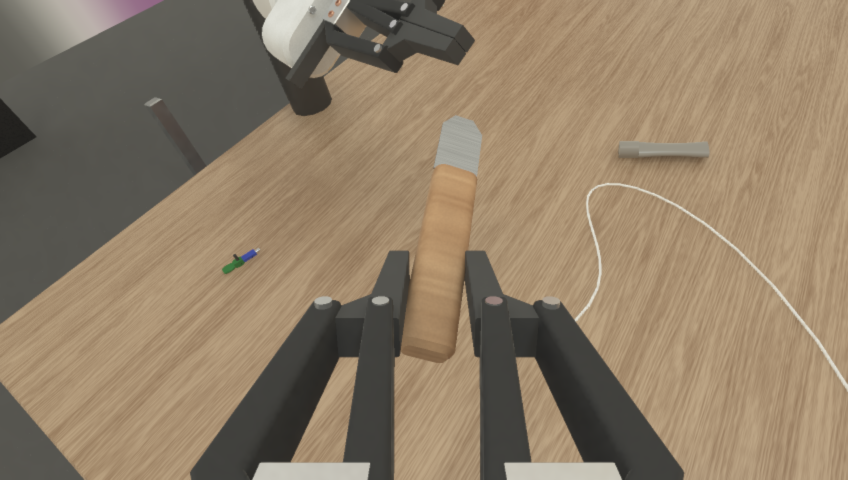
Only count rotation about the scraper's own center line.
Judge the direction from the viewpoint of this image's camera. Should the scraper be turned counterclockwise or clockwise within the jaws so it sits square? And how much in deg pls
16° counterclockwise

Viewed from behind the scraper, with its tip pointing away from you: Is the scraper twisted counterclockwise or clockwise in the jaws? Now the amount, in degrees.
16° clockwise

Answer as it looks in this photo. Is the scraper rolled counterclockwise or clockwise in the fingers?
clockwise

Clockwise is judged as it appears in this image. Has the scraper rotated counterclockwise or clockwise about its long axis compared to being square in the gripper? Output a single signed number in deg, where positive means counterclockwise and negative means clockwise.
-16
